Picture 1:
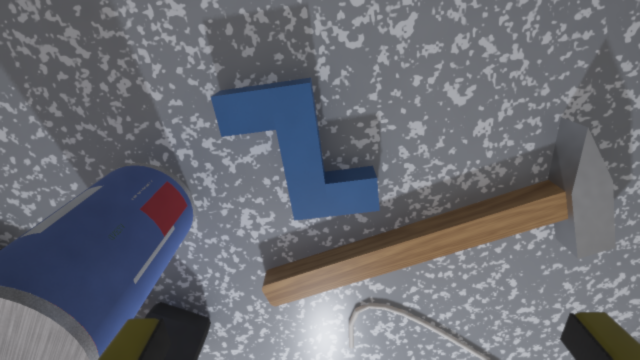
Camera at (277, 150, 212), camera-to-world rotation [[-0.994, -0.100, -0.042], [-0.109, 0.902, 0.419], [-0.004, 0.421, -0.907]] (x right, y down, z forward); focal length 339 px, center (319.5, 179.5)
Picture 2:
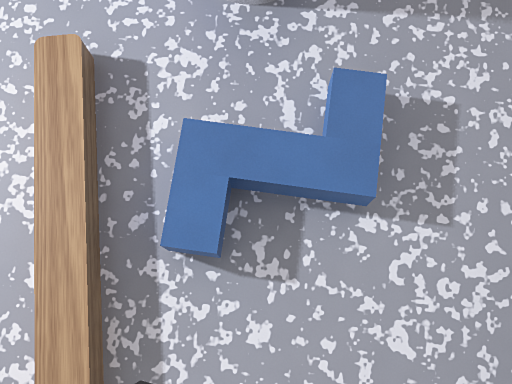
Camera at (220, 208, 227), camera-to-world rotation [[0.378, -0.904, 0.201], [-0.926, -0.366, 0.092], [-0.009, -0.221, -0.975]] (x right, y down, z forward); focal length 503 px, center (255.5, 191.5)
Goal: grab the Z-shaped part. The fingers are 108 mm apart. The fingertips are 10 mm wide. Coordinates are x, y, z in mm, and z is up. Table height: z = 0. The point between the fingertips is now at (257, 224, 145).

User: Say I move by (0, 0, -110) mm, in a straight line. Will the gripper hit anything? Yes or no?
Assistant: No
